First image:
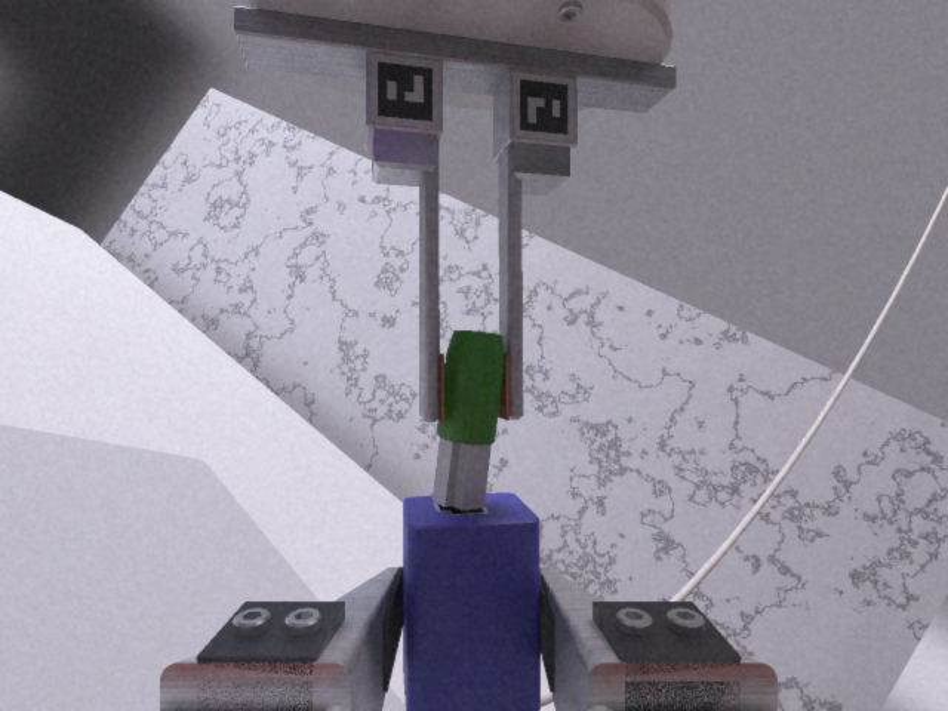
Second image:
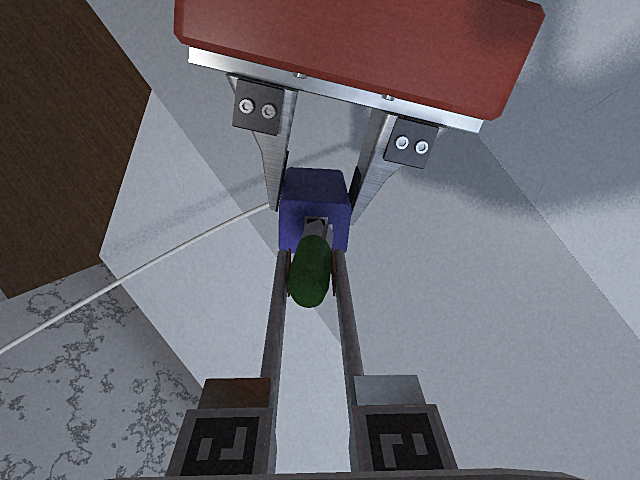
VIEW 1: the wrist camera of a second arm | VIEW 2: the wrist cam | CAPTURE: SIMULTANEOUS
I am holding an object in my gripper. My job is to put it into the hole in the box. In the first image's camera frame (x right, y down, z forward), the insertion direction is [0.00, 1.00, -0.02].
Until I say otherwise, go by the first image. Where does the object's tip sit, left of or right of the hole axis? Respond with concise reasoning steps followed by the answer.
Tip at (457, 502), hole at (463, 505)
Gap along the axis ≈ 0.8 mm
Pushed straight in, it lands at (457, 506)
Its miss has a component of 6.3 px left
Scale that way ≈ 4.24 px/mm
Offset = 6.3 / 4.24 = 1.5 mm
Answer: Left
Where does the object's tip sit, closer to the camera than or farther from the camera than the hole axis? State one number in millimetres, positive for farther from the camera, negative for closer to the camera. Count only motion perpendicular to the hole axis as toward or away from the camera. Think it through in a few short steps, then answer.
The first image: tip at (457, 502), hole at (463, 505)
The second image: tip at (319, 233), hole at (315, 232)
Let g be the gap along the axis, d the offset away from the first image's camera, and s the offset to the right in the first image
s ≈ -1.5 mm
In the first image it looks 0.7 mm out along the axis: 0.96 g + 0.27 d = 0.7
In the second image it looks 0.4 mm out along the axis: 0.48 g + 0.86 d - 0.2 s = 0.4
Solving: g = 0.8 mm, d = -0.3 mm
Answer: -0.3
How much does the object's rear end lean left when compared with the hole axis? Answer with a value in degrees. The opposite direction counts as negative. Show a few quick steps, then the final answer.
Tip at (457, 502)
30 mm back along its center line: (472, 376)
If it were straight, that would be at (457, 375)
The difference has a component of 15.6 px right
At about 4.22 px/mm, that's 15.6 / 4.22 = 3.7 mm
Its rear end leans asin(3.7 / 30) = 7° that way, so its tip points left
Answer: -7
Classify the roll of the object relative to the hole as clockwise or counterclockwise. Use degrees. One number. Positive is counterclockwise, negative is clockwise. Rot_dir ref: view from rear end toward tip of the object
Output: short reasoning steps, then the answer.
Across its tip, its midline runs from (442, 504) to (472, 501)
Matched to the hole, that would run from (439, 501) to (475, 504)
So it's rolled about 29° counterclockwise
Answer: 29
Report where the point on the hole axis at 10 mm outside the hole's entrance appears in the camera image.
(463, 463)
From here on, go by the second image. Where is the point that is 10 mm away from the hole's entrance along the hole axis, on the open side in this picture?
(315, 244)
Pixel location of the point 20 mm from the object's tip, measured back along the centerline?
(313, 258)
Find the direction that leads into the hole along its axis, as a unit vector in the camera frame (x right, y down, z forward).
[-0.03, -0.49, 0.87]
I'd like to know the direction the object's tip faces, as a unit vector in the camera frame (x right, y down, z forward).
[0.10, -0.48, 0.87]
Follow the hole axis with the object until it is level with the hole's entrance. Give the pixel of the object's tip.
(318, 232)
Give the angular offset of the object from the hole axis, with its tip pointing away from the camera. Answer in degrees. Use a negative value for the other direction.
1
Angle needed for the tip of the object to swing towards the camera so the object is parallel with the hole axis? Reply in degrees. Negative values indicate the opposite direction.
1
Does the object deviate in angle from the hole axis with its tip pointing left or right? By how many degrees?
7 degrees right
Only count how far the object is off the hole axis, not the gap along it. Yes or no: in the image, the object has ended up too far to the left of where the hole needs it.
No
